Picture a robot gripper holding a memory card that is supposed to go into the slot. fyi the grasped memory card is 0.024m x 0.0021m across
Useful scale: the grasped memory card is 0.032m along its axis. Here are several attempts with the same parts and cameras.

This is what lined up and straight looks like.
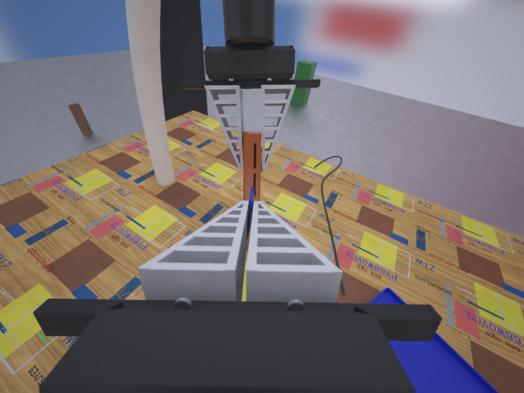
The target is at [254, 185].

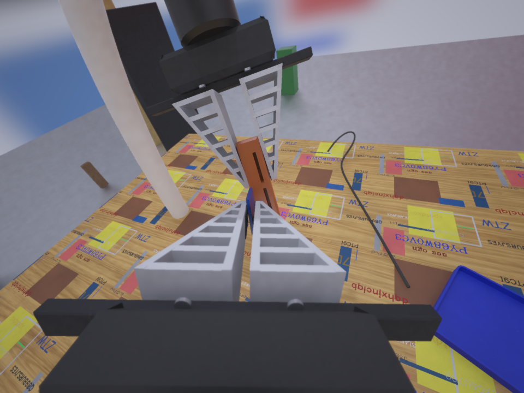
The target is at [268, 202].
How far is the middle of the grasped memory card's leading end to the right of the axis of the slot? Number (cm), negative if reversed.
-1.22

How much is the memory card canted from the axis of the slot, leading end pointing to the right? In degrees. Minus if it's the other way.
1.2

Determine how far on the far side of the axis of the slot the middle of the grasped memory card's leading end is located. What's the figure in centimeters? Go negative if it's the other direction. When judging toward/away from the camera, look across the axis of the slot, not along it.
-0.17

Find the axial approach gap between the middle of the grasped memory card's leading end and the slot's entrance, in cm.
0.50 cm

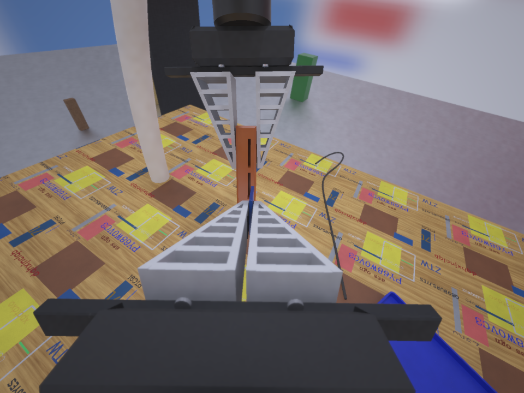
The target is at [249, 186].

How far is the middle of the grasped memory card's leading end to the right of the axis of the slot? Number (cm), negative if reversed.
0.47

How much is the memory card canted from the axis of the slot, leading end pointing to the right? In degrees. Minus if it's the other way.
-0.2

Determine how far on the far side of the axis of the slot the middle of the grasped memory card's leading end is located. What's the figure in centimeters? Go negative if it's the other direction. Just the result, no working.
0.32

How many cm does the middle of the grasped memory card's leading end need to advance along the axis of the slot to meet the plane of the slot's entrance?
Can't tell exactly from this far: probably 1.60 to 3.60 cm. A closer look would help.

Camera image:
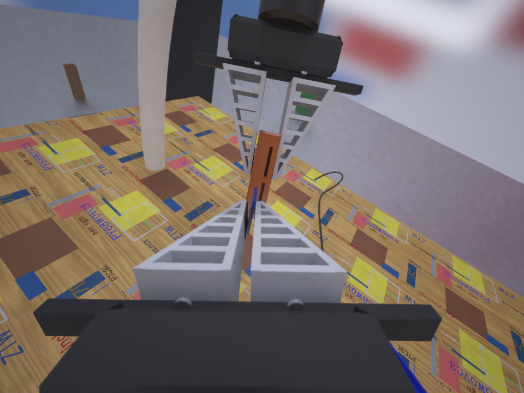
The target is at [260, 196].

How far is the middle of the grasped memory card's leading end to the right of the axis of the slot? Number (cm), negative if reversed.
-0.59

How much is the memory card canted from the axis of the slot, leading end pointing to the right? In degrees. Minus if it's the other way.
0.0

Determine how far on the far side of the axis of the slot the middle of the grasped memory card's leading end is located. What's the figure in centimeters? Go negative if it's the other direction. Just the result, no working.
0.09

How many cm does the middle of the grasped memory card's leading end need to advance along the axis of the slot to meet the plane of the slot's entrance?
Can't tell exactly from this far: probably 0.00 to 1.80 cm. A closer look would help.

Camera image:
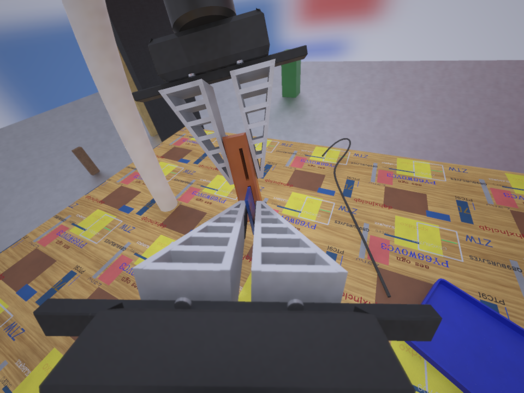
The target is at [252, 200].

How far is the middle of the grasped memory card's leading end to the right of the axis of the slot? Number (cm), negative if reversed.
0.00

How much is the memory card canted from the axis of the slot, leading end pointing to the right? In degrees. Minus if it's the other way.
0.2

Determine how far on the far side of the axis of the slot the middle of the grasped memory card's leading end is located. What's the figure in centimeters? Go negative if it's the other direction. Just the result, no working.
0.00

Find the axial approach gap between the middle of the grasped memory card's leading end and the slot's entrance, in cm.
0.15 cm

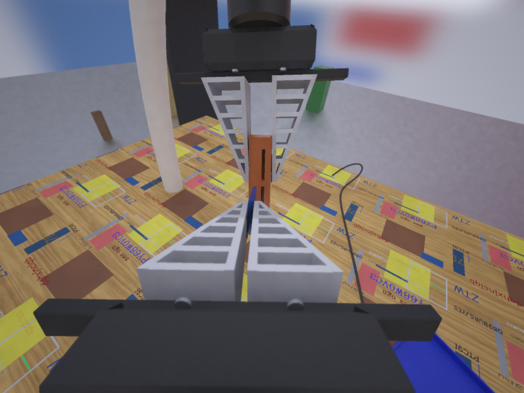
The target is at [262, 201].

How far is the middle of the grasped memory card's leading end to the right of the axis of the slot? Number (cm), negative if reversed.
-0.56

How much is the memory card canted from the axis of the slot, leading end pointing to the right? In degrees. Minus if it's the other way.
-0.5

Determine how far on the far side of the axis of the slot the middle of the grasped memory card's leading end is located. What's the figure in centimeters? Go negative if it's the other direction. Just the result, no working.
-0.05

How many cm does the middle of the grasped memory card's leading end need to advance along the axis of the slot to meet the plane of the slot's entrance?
Can't tell exactly from this far: probably 0.00 to 1.40 cm. A closer look would help.

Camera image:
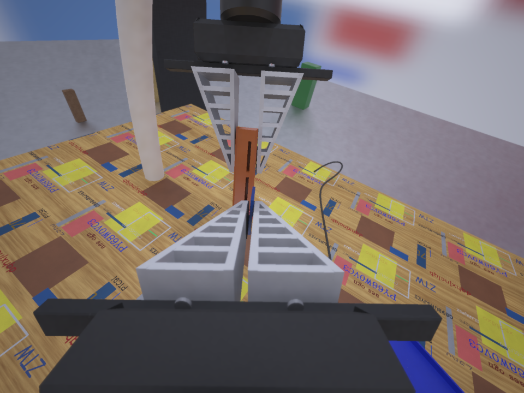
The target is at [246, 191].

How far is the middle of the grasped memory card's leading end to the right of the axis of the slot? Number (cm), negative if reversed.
0.64

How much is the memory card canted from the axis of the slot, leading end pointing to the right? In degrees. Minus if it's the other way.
0.0

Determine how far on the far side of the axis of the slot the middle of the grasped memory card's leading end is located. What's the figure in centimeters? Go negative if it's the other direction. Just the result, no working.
0.23

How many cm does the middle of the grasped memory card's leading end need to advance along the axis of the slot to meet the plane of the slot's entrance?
Can't tell exactly from this far: probably 0.40 to 2.30 cm. A closer look would help.

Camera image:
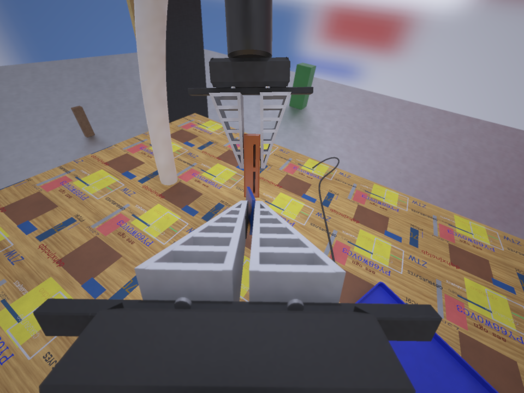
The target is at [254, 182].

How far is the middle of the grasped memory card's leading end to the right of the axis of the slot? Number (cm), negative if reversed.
-0.32

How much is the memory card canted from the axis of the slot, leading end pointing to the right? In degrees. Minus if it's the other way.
-9.7

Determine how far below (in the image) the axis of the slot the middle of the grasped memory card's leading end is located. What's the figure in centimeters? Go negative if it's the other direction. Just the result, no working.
-0.18

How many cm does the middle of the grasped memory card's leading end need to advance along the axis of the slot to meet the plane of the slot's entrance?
Can't tell exactly when looking along the axis: probably 5.60 to 8.00 cm. A side view would help.
